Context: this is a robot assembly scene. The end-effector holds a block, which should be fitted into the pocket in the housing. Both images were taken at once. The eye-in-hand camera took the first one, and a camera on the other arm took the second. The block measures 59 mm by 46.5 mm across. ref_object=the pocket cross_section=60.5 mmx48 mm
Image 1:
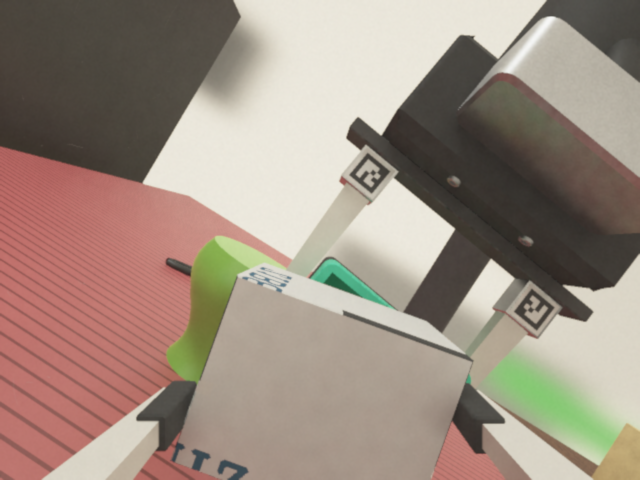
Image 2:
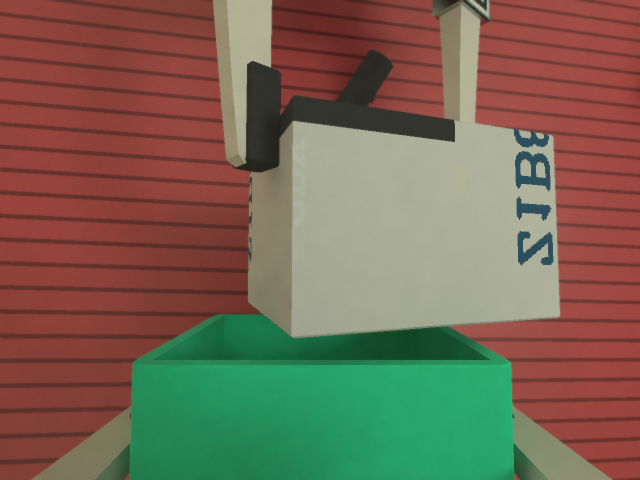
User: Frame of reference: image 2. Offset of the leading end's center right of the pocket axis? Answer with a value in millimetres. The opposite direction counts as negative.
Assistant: 15.0
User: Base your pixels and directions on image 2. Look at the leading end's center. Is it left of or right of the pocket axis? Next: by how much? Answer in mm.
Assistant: Right, 15.0 mm
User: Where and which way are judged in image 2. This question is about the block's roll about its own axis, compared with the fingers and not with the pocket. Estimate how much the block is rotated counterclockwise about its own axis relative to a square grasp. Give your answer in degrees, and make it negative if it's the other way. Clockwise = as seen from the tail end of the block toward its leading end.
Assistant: -19.5
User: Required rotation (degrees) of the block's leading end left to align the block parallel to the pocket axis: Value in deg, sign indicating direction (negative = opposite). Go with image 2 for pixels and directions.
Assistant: 0.0
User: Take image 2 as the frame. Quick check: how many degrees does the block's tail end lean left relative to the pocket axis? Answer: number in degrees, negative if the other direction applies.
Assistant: 0.0
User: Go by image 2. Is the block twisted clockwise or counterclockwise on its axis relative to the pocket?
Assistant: Counterclockwise
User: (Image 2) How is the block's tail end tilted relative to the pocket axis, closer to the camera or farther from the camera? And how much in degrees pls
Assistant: Farther, 0.2°
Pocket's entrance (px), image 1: (354, 378)
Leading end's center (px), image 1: (322, 355)
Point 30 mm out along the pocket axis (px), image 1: (364, 420)
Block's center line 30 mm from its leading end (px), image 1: (321, 393)
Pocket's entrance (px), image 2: (321, 331)
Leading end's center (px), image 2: (383, 309)
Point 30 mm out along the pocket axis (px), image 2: (321, 209)
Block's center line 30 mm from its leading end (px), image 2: (382, 188)
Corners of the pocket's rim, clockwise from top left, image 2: (152, 359), (224, 315), (419, 315), (490, 359)
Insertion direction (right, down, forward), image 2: [0.00, 1.00, -0.06]
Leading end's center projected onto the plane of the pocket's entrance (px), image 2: (383, 331)
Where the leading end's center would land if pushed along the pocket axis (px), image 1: (322, 350)
